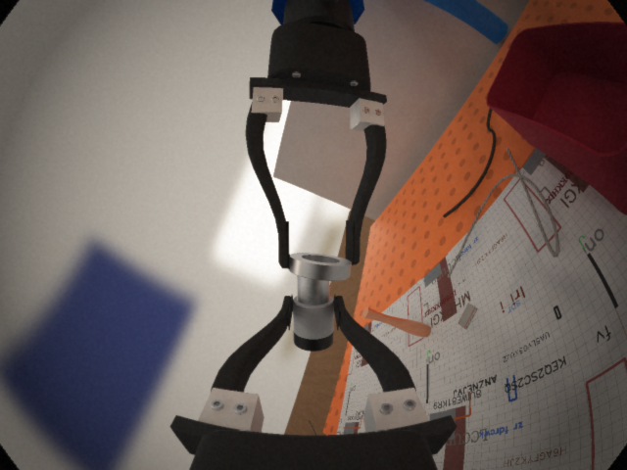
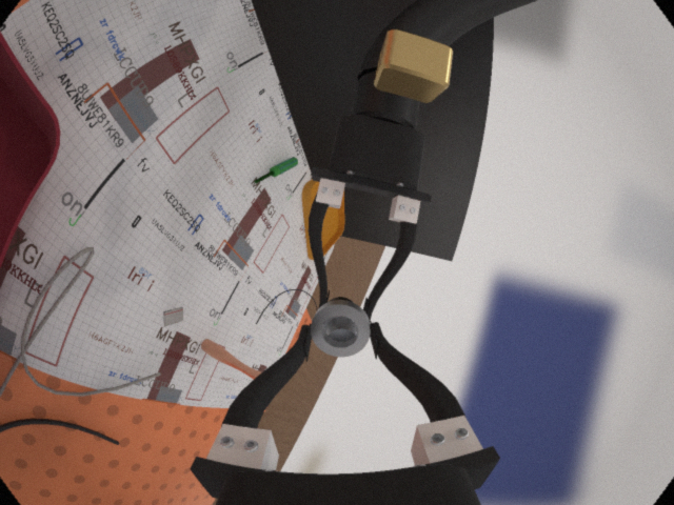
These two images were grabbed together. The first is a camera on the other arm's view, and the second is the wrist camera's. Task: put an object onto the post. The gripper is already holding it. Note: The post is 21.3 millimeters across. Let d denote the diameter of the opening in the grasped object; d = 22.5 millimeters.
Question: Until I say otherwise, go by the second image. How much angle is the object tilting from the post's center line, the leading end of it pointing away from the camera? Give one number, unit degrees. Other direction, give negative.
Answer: 1

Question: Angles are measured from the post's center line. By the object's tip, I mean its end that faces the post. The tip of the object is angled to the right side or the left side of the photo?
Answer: It is angled to the right side.

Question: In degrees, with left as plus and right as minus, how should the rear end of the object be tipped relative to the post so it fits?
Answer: -7°

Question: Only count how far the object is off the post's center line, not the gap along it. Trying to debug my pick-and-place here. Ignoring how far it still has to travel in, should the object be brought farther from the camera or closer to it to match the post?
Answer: Farther

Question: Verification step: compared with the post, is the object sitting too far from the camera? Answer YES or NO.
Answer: NO
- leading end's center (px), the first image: (319, 272)
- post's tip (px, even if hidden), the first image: (313, 270)
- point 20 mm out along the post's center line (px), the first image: (313, 239)
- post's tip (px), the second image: (341, 342)
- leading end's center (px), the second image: (341, 326)
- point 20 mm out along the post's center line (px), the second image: (342, 359)
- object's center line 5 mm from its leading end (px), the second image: (340, 329)
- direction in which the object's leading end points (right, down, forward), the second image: [0.12, -0.16, 0.98]
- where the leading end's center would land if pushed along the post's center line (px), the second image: (341, 324)
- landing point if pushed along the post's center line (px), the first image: (319, 275)
